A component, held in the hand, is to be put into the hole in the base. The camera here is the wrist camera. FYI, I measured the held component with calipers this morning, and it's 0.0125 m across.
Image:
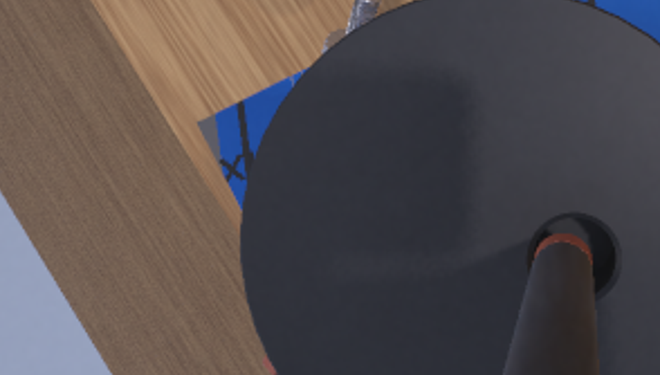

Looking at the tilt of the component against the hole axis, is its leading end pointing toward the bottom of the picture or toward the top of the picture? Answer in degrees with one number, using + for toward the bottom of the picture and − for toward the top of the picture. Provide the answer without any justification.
0
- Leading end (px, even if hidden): (563, 260)
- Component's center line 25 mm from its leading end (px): (560, 285)
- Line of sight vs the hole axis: 11 deg
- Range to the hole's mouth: 20.5 cm
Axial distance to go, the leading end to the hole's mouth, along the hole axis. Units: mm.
Hard to tell from nearly end-on: roughly 4 to 25 mm. A look from the side would settle it.
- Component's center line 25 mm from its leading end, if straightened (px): (560, 286)
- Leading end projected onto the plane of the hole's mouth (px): (564, 254)
